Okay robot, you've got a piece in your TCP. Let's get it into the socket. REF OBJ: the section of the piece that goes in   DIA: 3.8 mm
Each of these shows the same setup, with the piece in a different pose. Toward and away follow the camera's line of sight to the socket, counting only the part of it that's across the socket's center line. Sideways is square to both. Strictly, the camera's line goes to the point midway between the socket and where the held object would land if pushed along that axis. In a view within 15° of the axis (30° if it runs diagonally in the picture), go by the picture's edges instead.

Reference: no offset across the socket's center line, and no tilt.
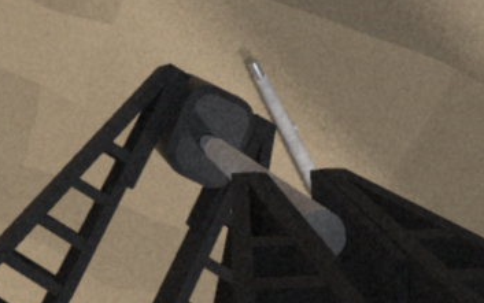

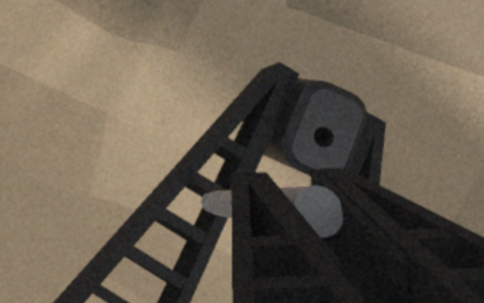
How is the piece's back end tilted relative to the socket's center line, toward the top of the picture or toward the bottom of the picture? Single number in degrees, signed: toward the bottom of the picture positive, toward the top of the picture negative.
-8
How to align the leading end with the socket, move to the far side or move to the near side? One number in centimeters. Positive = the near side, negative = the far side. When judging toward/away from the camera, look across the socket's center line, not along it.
-1.86

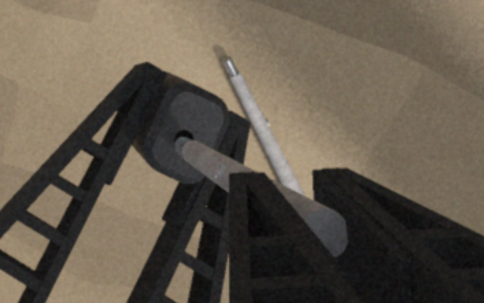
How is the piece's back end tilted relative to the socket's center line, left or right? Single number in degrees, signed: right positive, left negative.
4
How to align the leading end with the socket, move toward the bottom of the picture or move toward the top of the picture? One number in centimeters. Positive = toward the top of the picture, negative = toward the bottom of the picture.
0.06
